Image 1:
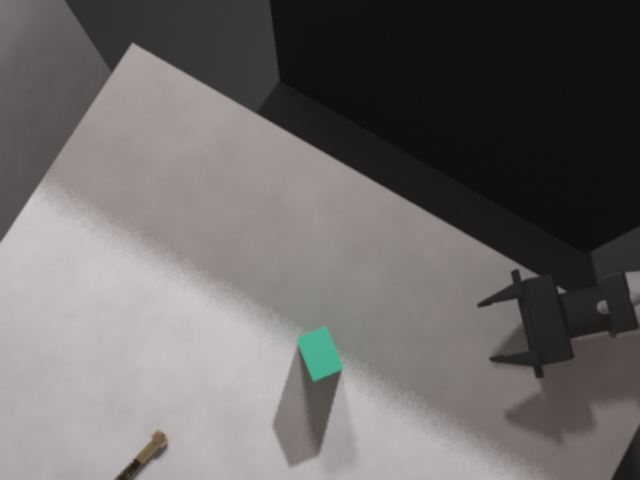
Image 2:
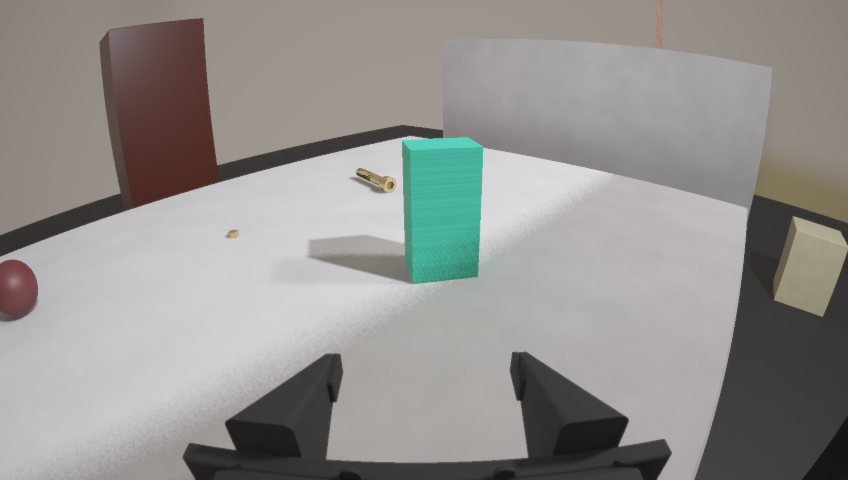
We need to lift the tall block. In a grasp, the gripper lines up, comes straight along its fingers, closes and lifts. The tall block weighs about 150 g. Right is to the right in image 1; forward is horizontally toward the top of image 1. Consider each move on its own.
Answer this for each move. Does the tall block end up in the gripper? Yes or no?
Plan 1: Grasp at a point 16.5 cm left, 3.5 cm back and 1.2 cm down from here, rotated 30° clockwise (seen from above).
No
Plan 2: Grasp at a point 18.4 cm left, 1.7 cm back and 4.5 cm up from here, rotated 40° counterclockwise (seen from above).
No
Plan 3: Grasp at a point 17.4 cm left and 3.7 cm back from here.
No
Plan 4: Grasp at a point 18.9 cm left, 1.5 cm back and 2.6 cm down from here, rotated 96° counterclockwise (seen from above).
Yes
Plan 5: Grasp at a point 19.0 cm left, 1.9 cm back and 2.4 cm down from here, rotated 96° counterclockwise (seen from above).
Yes
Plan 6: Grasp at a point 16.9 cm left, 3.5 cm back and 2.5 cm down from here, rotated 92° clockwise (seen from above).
Yes
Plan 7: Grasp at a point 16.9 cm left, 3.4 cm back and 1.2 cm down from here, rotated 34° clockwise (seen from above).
No
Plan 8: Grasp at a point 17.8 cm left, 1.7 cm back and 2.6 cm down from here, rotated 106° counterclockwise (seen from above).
Yes
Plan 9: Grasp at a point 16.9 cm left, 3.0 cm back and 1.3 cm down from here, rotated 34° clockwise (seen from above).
No
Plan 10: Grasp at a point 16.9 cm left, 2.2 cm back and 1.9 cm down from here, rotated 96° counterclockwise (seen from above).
No
